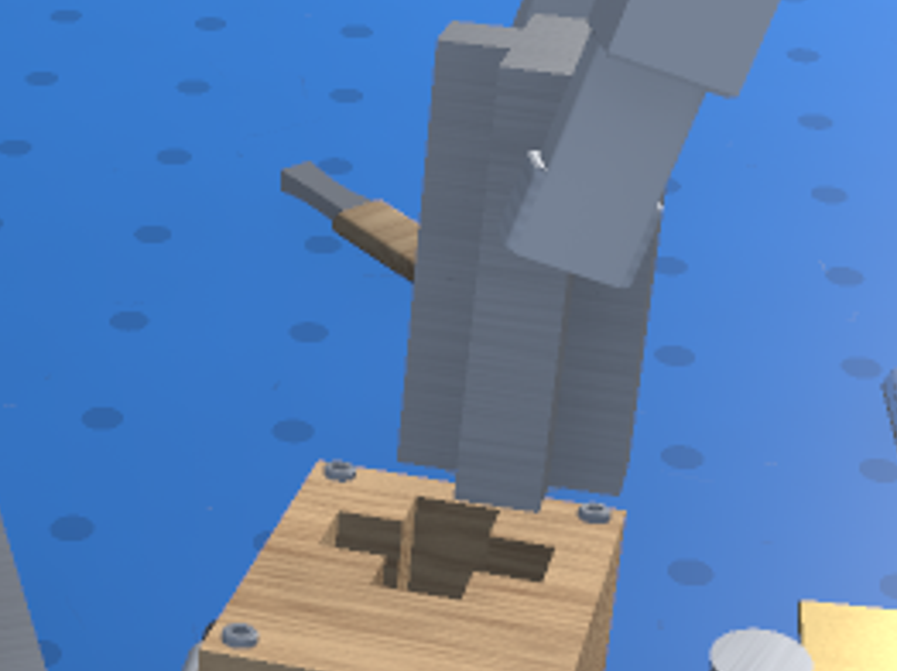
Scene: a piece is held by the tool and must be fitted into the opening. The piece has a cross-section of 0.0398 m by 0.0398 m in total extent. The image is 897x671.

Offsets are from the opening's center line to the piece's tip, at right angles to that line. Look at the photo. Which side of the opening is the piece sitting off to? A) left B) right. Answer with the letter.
B
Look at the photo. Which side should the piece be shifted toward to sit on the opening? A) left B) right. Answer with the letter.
A
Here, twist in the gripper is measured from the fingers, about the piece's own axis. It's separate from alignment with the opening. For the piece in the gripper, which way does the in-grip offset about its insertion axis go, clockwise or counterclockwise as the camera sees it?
clockwise
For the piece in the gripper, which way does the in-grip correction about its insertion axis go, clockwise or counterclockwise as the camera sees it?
counterclockwise
